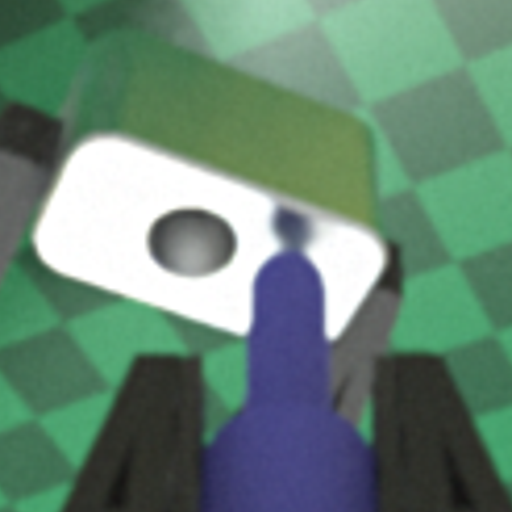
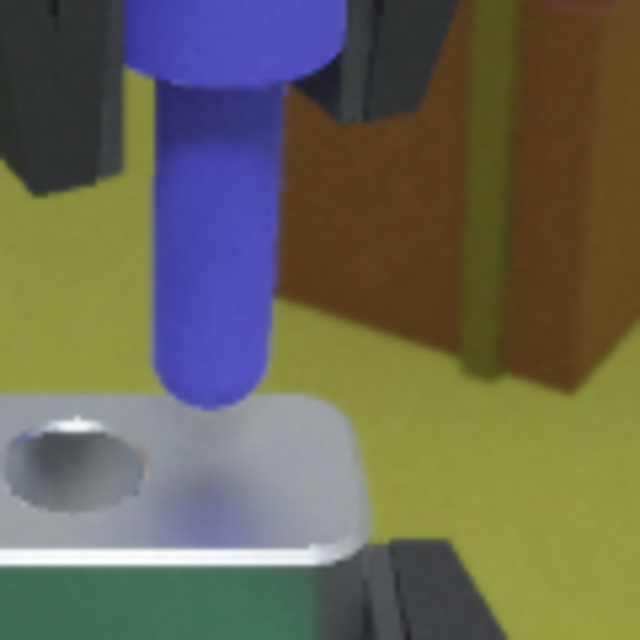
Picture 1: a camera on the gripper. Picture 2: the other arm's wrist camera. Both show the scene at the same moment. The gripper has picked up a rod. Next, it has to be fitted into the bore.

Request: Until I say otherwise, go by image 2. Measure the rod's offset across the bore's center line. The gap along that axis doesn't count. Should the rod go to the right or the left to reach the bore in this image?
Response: The left
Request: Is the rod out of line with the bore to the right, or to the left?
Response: right
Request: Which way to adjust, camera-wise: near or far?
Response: Near.
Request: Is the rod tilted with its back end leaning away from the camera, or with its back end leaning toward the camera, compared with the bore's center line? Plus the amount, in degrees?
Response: 0 degrees
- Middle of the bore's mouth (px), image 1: (191,243)
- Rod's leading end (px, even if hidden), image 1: (287,264)
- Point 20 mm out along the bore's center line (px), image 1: (181,374)
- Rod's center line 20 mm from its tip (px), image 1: (288,399)
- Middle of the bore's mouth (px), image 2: (74,465)
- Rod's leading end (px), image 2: (208,398)
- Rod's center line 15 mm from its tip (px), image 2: (214,216)
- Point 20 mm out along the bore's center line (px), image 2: (71,219)
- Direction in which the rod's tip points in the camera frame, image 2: [0.00, 0.84, 0.55]
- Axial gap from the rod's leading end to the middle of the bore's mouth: 3.0 mm
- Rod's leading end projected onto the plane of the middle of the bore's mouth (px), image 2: (207,431)
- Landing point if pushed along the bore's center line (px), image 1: (287,246)
